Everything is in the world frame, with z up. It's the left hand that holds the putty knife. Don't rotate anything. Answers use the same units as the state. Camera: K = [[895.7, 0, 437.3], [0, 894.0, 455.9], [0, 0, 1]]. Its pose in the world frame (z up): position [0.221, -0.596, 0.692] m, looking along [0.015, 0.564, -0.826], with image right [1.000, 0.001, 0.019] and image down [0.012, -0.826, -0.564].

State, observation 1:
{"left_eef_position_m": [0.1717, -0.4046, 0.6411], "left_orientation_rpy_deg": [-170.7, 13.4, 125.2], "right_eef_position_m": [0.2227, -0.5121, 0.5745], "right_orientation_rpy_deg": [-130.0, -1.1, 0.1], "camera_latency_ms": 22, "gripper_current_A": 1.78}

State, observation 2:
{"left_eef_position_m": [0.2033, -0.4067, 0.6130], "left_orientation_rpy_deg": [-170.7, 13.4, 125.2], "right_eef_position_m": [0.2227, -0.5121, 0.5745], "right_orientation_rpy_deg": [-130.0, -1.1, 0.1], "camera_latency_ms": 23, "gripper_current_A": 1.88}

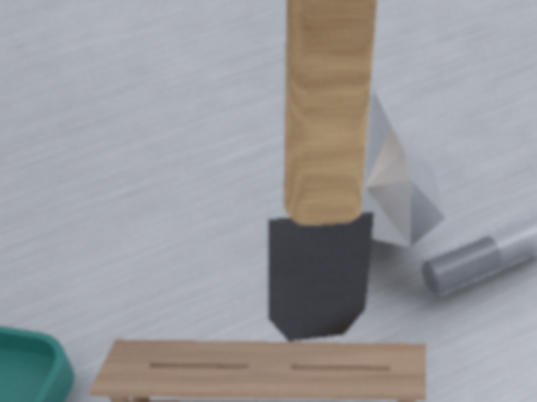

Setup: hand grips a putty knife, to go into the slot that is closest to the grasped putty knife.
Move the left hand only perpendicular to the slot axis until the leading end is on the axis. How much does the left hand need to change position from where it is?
[0.0059, 0.0017, -0.0005]

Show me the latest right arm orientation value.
[-130.0, -1.1, 0.1]

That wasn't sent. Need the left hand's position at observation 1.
[0.1717, -0.4046, 0.6411]

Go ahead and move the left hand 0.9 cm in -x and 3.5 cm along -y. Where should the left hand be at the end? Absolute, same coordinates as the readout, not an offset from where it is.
[0.1943, -0.4417, 0.6130]
